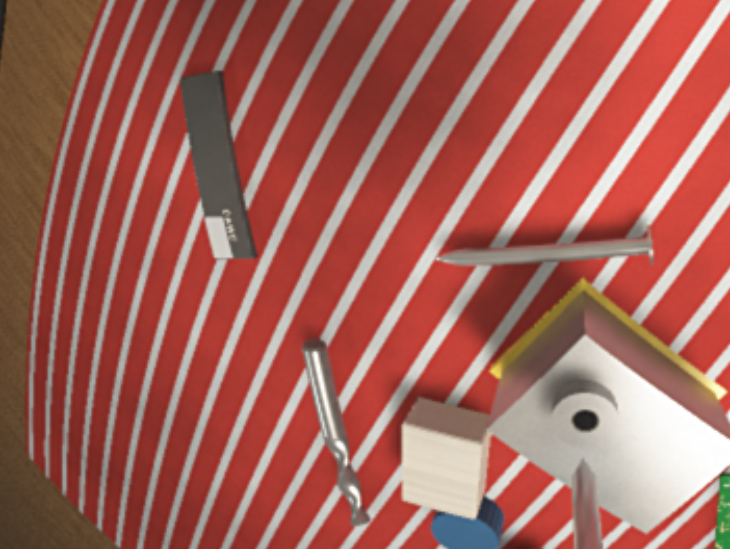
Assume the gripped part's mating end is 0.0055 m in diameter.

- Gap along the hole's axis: 17.9 mm
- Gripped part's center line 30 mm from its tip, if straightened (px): (585, 539)
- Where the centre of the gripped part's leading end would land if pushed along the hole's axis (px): (581, 423)
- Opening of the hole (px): (585, 421)
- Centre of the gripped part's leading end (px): (582, 459)
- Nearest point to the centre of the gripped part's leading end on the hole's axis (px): (586, 457)
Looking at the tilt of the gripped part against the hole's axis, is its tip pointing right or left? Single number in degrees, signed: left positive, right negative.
0.8
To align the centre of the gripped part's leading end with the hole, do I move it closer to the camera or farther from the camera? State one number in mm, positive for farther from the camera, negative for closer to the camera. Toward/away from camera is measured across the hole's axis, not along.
-0.6
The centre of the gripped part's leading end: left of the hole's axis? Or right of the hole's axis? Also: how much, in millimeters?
Left, 0.9 mm
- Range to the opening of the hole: 16.8 cm
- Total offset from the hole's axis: 1.1 mm
